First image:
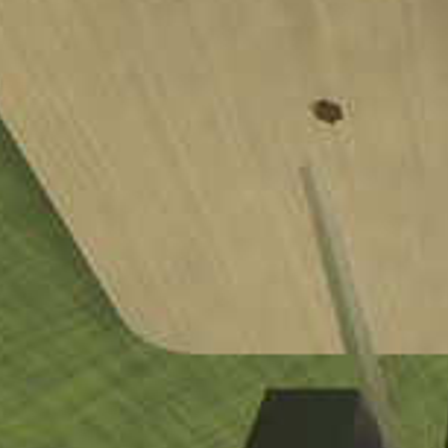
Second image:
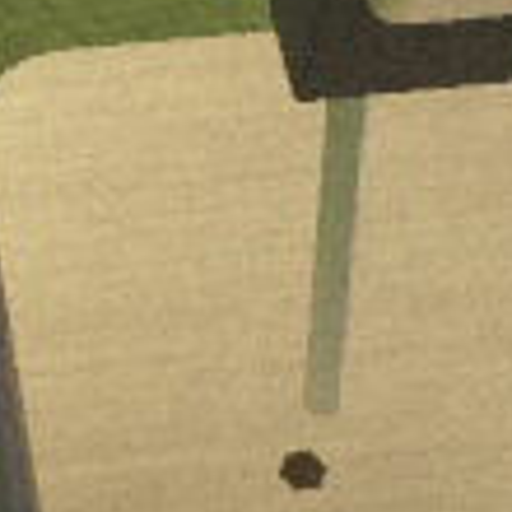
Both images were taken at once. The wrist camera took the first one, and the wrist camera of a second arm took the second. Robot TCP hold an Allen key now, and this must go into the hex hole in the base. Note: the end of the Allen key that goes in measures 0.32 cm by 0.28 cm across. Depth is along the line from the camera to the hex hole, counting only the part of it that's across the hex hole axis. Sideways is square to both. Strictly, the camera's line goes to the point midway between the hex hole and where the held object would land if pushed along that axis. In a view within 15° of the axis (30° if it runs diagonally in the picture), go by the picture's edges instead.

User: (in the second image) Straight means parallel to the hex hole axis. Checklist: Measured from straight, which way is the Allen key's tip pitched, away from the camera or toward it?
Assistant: The tip is pitched 19° toward the camera.
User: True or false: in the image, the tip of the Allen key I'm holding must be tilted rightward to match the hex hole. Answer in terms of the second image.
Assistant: False
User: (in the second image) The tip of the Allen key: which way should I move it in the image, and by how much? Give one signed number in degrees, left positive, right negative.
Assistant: 7°
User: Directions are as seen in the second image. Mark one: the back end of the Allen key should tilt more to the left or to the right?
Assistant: right
